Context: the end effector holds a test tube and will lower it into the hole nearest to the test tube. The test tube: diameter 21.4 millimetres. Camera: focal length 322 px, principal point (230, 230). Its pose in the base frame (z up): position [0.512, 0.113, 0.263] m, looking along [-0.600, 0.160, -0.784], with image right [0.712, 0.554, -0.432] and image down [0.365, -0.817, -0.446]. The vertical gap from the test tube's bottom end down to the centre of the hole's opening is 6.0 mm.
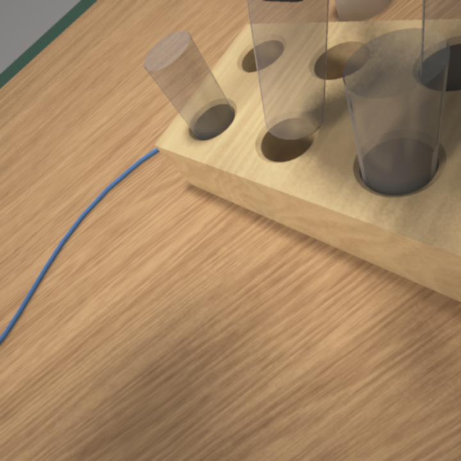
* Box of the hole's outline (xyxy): [259, 114, 314, 159]
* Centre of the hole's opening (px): (285, 136)
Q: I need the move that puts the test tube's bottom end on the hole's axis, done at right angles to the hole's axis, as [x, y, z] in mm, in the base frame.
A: [-4.0, -3.2, 0.0]
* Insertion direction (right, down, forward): [0.43, 0.45, 0.78]
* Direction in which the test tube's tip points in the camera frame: [0.21, 0.50, 0.84]
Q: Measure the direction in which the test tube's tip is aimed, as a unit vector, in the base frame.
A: [-0.17, -0.16, -0.97]
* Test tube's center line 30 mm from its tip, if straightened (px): (266, 49)
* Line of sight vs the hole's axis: 46.4 degrees
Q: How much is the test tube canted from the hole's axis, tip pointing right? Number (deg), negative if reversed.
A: -13.5
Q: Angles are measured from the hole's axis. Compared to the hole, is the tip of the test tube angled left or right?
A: Left.
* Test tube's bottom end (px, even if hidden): (294, 120)
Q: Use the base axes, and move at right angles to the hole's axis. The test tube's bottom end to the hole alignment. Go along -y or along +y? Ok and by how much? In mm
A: -y, 3.2 mm
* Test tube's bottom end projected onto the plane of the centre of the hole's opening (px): (298, 131)
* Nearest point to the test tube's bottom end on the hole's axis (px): (281, 125)
